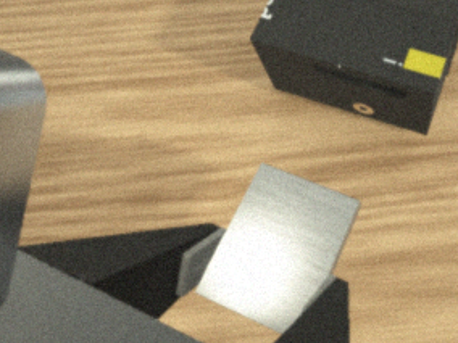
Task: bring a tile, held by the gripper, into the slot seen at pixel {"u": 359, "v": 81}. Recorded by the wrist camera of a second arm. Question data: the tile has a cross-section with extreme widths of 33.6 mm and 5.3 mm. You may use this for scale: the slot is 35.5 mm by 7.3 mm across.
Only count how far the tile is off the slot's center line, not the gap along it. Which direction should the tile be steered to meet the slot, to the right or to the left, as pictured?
It should be steered to the right.
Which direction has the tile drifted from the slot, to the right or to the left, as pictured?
It has drifted to the left.
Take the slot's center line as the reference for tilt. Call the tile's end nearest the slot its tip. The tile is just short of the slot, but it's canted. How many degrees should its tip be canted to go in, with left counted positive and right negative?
+3°
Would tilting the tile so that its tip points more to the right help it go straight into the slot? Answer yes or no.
no
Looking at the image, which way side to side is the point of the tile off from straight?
Right
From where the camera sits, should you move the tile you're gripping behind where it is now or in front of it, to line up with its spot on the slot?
Behind
